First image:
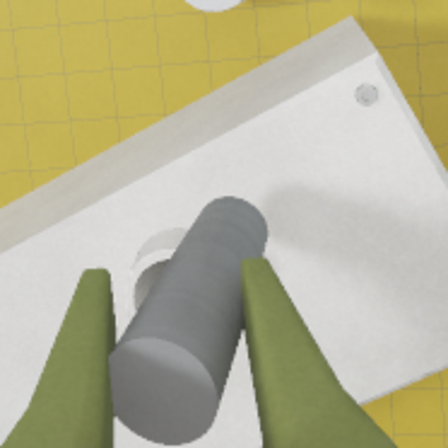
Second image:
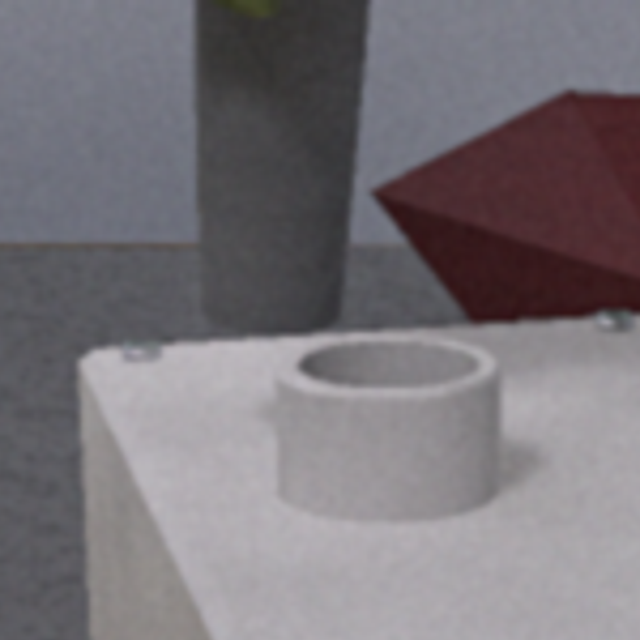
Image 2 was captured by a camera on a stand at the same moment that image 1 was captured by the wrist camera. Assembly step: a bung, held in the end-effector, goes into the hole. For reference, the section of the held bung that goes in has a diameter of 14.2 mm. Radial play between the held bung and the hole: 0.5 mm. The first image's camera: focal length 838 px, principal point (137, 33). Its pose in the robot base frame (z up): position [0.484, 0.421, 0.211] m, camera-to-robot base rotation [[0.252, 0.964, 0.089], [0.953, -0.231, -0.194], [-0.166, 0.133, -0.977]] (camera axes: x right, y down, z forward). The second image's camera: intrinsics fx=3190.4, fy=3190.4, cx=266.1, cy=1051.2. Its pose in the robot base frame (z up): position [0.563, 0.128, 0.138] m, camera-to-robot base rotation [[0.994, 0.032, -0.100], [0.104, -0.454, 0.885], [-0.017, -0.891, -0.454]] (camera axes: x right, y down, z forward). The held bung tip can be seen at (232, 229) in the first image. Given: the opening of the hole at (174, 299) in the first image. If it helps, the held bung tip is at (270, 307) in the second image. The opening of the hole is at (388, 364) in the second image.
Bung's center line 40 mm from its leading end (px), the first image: (169, 369)
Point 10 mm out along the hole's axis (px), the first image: (167, 326)
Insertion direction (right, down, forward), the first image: [0.17, -0.13, 0.98]
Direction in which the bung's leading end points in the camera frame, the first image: [0.31, -0.24, 0.92]
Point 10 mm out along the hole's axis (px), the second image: (388, 242)
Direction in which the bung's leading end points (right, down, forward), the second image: [-0.03, 0.80, 0.60]
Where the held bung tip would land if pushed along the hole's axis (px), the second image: (271, 322)
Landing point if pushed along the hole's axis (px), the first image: (233, 226)
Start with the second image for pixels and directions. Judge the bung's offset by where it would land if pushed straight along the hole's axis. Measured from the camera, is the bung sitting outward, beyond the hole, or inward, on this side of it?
Outward
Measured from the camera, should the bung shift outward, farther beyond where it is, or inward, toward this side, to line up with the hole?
Inward
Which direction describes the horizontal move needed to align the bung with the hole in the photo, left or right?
Right
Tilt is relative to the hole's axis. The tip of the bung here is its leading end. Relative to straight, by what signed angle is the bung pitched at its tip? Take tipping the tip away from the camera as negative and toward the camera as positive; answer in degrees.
-10.2°
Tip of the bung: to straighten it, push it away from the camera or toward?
Toward
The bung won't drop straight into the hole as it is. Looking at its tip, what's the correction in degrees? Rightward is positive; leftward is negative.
+3.0°
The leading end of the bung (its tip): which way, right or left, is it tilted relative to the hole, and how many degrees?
Left, 3.0°
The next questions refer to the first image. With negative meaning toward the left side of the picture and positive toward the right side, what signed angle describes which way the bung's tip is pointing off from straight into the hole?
+7.1°
